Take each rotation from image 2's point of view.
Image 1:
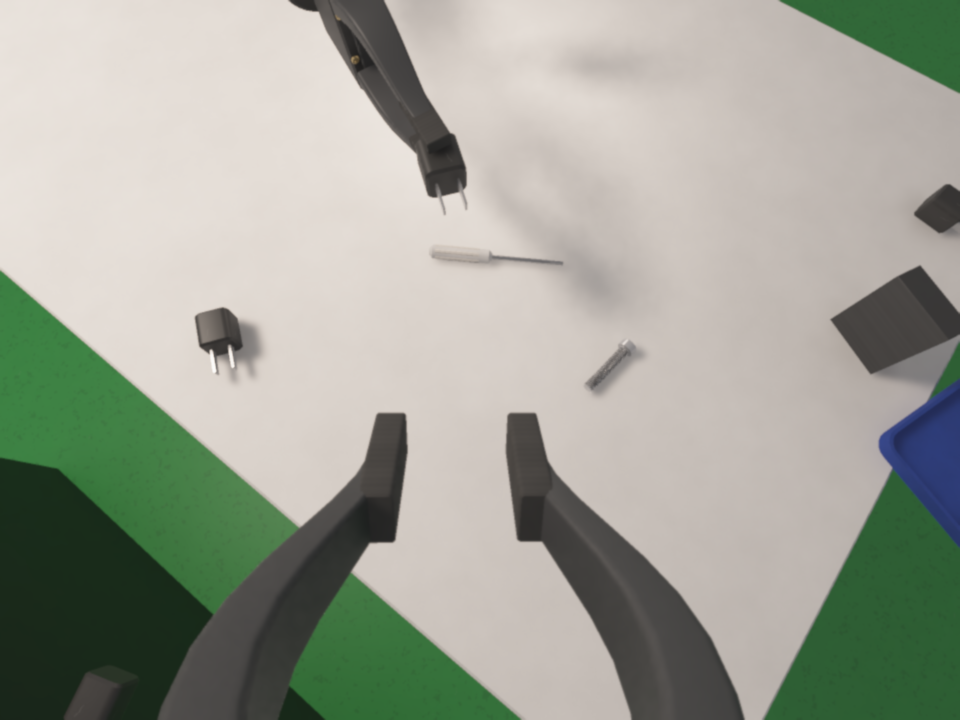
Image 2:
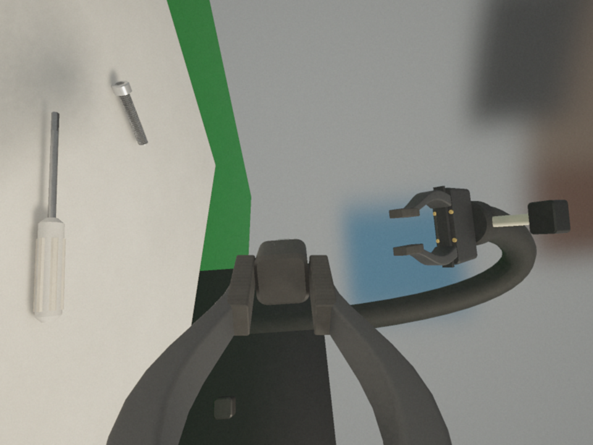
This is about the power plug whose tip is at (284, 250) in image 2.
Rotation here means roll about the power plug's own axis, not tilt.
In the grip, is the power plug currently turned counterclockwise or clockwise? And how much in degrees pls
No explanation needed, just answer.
Counterclockwise, 5°
